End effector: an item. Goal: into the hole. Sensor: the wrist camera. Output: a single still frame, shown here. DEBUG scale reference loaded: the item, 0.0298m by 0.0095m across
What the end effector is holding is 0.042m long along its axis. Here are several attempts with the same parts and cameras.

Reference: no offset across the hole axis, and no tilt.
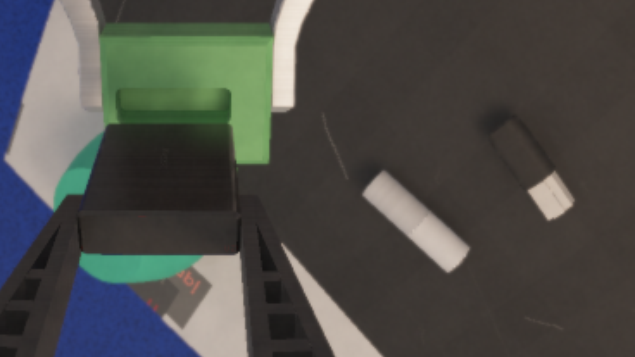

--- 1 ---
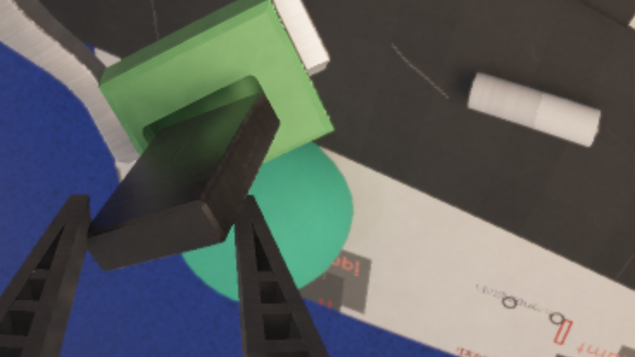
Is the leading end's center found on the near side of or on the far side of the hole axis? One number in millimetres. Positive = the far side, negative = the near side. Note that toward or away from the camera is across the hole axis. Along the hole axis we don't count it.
0.1
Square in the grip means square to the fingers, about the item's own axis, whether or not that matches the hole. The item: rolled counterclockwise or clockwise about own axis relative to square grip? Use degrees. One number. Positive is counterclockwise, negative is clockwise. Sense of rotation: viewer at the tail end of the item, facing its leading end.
31
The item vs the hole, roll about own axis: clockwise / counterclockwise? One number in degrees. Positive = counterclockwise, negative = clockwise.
2
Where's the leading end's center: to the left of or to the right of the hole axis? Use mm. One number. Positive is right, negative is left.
2.9
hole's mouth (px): (205,119)

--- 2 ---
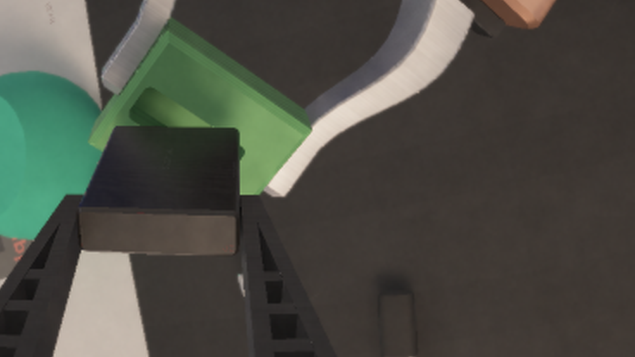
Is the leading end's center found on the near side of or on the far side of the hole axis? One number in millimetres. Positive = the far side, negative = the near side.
-1.7
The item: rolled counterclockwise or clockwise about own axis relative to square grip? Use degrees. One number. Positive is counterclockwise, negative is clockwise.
0
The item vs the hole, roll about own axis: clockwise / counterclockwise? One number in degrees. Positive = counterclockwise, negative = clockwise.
36
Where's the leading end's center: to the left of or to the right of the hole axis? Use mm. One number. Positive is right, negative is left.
-2.5
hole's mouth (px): (187,133)

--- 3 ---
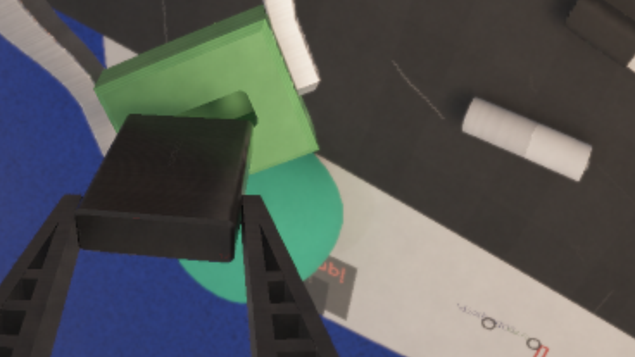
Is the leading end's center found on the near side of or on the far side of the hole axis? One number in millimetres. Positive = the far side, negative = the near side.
-1.8
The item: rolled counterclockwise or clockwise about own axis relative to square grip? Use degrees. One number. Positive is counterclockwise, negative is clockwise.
0
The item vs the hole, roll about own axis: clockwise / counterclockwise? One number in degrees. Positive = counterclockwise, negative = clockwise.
-24
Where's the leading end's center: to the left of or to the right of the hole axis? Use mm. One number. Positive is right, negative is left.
-1.0
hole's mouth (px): (194,129)

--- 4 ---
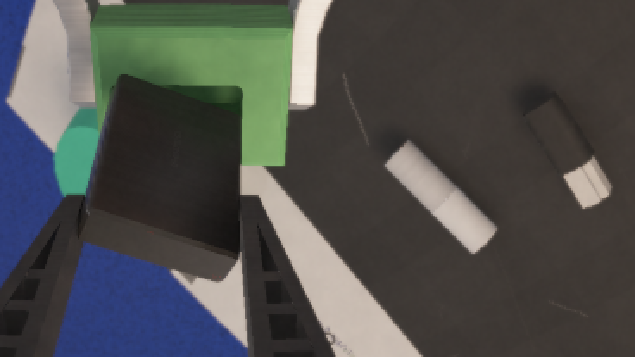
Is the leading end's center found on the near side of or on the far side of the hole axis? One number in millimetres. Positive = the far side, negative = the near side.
-0.3
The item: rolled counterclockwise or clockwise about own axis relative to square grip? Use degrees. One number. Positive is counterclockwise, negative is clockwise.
-23
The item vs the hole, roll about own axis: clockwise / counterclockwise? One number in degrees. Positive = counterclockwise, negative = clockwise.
-23
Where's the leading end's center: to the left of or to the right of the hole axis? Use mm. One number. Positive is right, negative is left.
0.0
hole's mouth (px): (176,104)

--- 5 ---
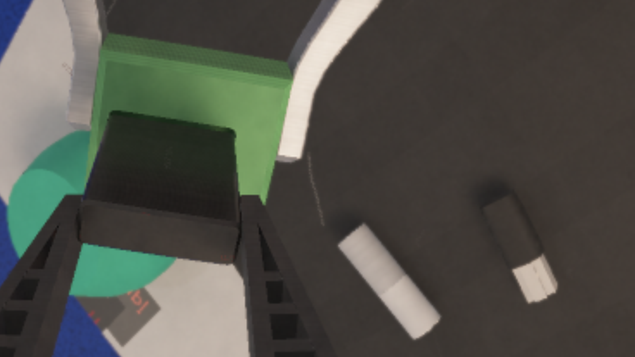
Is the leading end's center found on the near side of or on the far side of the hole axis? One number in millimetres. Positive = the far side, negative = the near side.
0.3
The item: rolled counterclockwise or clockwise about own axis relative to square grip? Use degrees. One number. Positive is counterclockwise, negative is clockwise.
-10
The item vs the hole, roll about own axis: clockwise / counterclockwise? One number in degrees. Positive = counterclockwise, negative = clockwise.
0
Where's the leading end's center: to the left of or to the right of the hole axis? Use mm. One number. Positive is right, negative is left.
-0.1
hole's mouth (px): (170,138)

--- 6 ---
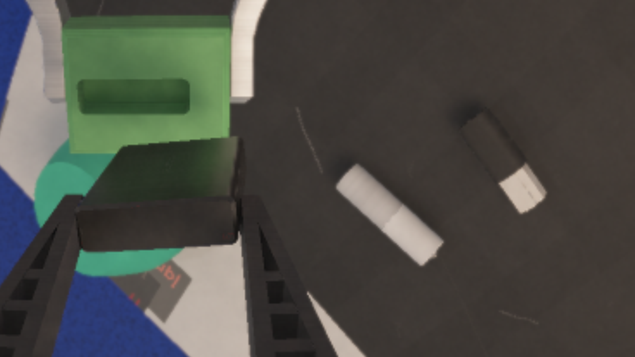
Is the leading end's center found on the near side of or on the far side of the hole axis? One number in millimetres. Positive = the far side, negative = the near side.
3.3
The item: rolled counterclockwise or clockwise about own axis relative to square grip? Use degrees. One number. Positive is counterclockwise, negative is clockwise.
6
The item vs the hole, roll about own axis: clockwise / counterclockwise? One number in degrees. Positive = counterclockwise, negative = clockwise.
7
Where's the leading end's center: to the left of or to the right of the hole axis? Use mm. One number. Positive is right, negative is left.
14.9
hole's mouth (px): (133,96)

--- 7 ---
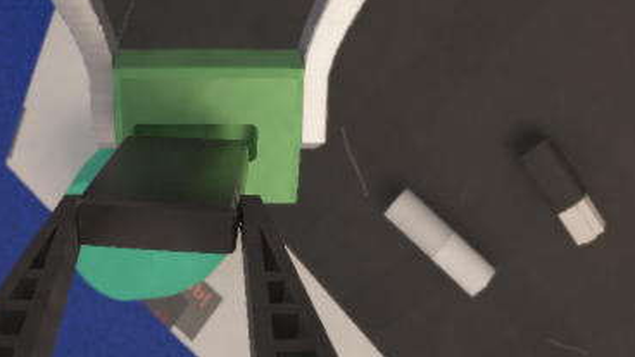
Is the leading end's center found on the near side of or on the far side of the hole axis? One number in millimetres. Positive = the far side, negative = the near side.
1.4
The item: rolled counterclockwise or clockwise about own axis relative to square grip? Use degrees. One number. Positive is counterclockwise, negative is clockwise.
0
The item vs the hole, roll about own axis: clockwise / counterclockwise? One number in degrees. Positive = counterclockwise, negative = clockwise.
0
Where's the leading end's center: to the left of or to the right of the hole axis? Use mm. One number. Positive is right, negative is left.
-1.9
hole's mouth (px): (194,143)
